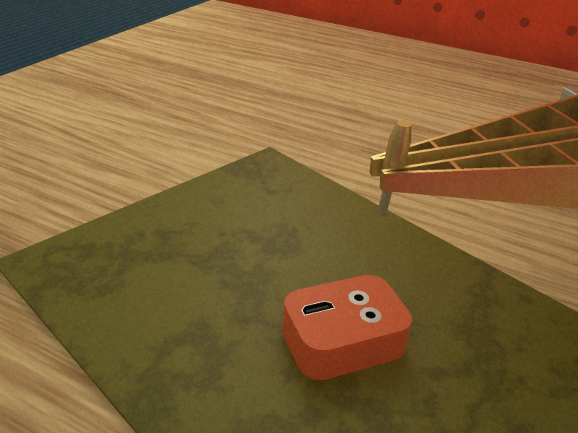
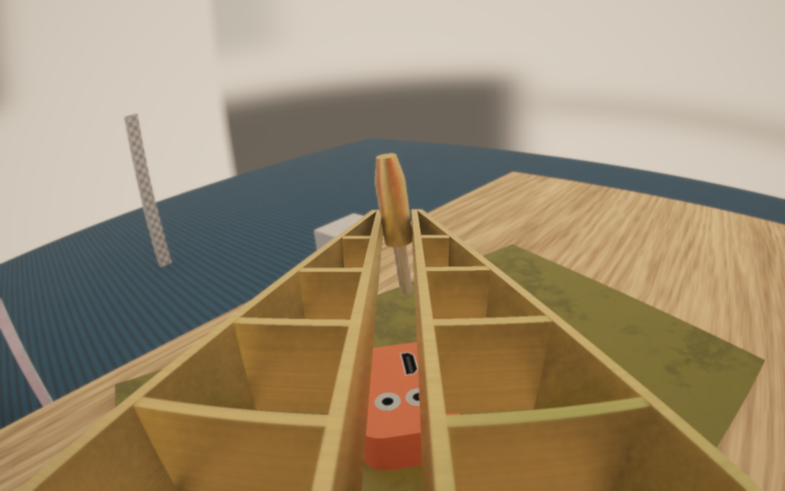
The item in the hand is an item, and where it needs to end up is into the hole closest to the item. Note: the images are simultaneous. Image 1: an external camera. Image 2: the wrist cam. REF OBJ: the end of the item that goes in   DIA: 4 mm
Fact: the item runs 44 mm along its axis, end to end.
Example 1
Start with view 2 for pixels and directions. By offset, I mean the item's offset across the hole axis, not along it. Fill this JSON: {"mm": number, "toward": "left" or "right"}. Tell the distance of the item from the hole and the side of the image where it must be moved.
{"mm": 2, "toward": "right"}
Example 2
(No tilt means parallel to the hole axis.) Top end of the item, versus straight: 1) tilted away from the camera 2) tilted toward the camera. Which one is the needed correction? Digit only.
1
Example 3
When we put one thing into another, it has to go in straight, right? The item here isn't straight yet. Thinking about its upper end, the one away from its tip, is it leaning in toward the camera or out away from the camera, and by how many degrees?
In toward the camera, 2 degrees.
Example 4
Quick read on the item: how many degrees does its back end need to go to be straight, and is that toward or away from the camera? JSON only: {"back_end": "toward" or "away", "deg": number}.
{"back_end": "away", "deg": 2}
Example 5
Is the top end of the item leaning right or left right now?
Left
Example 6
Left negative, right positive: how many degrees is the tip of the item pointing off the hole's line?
4°
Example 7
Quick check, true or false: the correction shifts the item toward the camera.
False
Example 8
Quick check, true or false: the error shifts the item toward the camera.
True
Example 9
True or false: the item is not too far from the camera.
True
